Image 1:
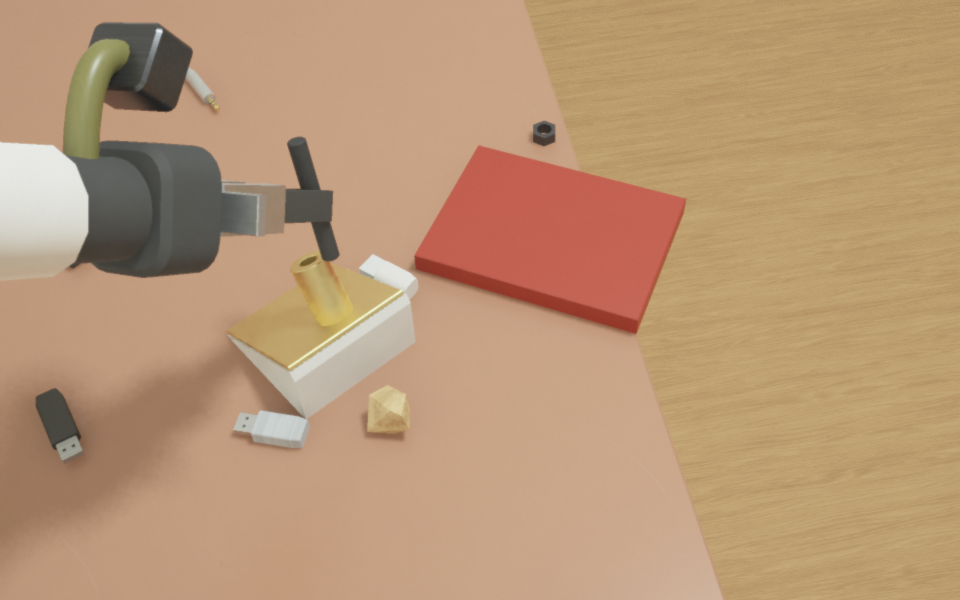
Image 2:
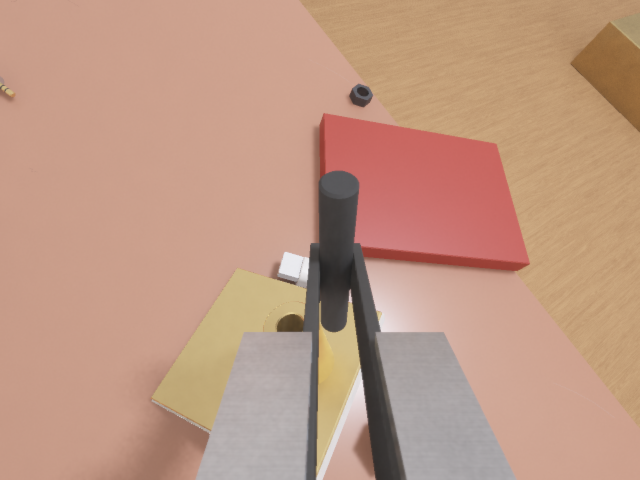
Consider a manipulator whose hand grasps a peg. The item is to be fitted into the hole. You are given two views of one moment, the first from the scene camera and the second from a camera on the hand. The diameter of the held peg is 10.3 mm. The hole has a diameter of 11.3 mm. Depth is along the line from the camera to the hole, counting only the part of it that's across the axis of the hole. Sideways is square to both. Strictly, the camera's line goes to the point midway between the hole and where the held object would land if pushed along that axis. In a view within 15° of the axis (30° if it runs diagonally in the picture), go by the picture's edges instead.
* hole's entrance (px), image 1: (308, 260)
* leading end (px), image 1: (331, 257)
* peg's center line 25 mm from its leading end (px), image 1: (319, 218)
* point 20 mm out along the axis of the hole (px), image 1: (293, 230)
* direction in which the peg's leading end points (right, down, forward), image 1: [0.17, 0.82, 0.55]
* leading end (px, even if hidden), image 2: (333, 321)
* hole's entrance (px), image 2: (289, 325)
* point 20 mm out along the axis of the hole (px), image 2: (275, 301)
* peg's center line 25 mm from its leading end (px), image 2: (334, 286)
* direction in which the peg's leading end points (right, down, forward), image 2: [0.01, 0.63, 0.77]
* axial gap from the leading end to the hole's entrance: 1.0 mm
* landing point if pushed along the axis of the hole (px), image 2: (334, 322)
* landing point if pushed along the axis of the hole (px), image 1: (331, 258)

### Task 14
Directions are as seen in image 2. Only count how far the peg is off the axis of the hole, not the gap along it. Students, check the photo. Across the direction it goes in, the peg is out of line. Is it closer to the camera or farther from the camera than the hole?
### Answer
Closer

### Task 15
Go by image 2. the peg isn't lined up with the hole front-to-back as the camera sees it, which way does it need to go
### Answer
back, away from the camera

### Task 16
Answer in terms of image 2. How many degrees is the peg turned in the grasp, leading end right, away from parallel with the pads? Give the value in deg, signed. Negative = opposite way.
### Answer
0

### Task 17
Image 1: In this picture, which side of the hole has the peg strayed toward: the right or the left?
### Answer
It has strayed toward the right.

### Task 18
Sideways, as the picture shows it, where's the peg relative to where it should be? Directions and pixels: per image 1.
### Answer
Too far right
